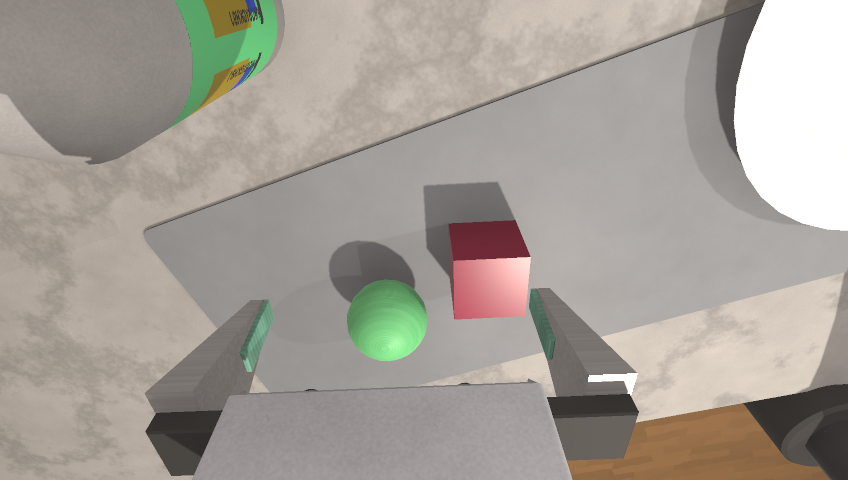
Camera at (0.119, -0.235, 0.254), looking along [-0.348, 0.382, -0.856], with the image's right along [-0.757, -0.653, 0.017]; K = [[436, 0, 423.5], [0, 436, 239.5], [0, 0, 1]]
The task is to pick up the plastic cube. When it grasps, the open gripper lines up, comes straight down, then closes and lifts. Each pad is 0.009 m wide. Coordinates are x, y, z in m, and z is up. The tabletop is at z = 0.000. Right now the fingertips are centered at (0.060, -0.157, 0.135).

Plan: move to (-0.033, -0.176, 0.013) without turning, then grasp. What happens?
A finger hits the plastic cube on the way in.

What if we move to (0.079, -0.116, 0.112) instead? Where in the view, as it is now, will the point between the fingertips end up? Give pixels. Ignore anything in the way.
(305, 305)

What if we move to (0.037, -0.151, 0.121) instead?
(437, 321)

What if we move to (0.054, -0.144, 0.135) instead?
(390, 334)

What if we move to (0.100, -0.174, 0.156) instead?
(320, 241)
